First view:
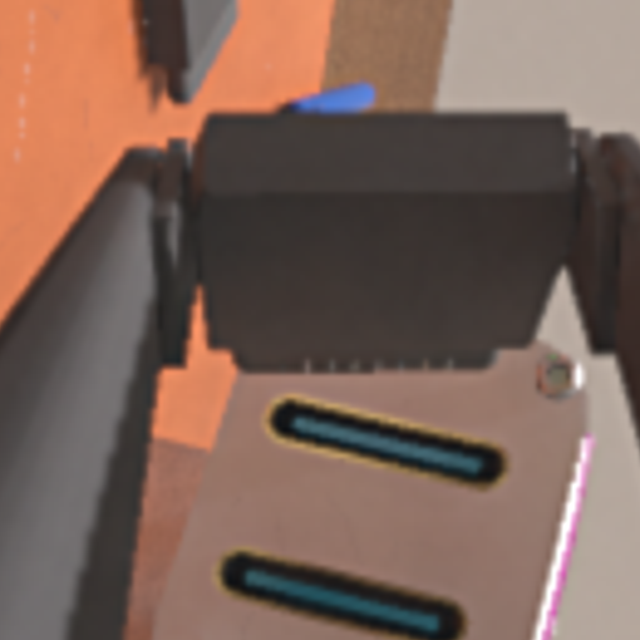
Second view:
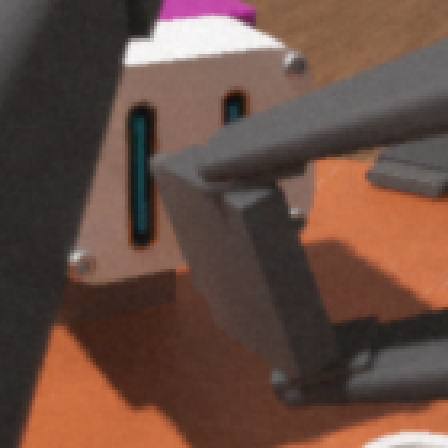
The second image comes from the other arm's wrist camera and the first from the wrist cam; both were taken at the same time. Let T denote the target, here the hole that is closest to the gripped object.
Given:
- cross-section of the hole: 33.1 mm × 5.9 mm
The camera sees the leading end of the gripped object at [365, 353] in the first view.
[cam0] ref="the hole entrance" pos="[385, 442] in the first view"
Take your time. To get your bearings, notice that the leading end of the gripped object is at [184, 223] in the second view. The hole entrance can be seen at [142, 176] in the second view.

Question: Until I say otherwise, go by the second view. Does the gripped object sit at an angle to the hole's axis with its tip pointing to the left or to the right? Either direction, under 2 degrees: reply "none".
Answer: none
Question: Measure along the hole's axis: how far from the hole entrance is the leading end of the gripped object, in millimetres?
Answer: 27.5 mm
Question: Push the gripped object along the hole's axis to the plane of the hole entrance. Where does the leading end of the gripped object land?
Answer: [137, 183]
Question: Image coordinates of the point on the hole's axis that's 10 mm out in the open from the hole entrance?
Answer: [158, 190]
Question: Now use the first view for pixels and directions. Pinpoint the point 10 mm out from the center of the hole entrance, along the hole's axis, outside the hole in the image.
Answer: [381, 416]
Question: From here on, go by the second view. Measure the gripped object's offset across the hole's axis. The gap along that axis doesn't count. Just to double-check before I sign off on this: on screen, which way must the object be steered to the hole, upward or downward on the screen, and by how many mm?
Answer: Upward, 1.3 mm
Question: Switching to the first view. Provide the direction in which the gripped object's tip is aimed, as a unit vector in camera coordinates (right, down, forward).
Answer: [-0.03, 0.45, 0.89]
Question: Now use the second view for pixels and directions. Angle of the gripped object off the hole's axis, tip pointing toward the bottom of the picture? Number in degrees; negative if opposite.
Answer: +7
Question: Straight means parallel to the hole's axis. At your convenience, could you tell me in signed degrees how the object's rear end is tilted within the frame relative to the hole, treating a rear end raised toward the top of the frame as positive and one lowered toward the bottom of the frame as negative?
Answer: +7°
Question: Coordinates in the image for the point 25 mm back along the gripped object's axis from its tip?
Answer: [233, 250]
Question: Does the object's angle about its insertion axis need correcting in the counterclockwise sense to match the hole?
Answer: No.
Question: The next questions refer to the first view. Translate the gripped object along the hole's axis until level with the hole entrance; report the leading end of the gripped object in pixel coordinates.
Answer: [378, 432]
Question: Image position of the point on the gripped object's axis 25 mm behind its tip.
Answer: [375, 266]
